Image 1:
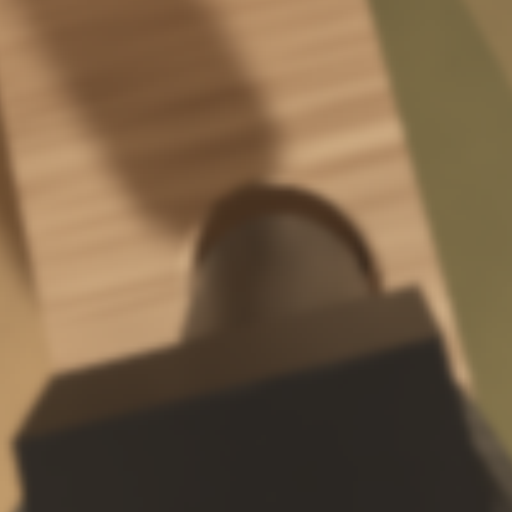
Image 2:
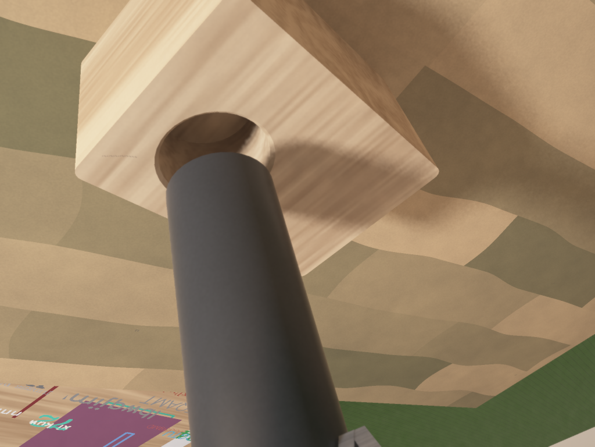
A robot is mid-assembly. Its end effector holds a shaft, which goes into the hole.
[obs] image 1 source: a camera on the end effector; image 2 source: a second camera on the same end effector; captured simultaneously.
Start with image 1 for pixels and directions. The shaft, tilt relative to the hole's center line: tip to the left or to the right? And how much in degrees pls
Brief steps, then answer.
Tip at [281, 308]
50 mm back along its center line: [282, 402]
If it were straight, that would be at [282, 402]
The difference has a component of 0.0 px to the right
At about 9.62 px/mm, that's 0.0 / 9.62 = 0.0 mm
Its back end leans asin(0.0 / 50) = 0° that way
Answer: 0°

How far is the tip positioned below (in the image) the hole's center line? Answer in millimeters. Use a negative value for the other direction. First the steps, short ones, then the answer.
Tip at [281, 308], hole at [281, 285]
Gap along the axis ≈ 10.2 mm
Pushed straight in, it lands at [281, 294]
Its miss has a component of 8.4 px toward the bottom of the picture
Scale that way ≈ 7.61 px/mm
Offset = 8.4 / 7.61 = 1.1 mm
Answer: 1.1

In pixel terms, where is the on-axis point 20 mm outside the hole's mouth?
[281, 313]

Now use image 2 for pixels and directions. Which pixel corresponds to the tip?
[219, 187]

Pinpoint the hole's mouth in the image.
[216, 161]

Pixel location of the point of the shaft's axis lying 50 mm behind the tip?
[260, 392]

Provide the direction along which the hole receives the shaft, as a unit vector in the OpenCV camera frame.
[-0.24, -0.73, 0.64]

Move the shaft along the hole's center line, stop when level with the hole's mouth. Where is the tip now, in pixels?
[213, 158]

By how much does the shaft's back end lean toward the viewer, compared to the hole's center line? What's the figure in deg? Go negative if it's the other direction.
0
